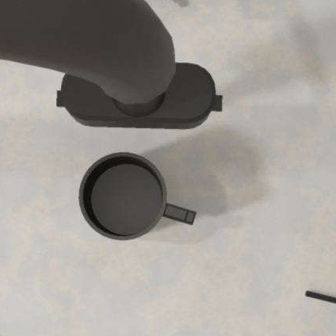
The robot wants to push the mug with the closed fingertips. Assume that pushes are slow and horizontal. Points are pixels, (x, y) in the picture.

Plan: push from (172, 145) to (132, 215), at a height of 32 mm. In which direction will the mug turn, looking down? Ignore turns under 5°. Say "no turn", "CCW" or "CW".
CW
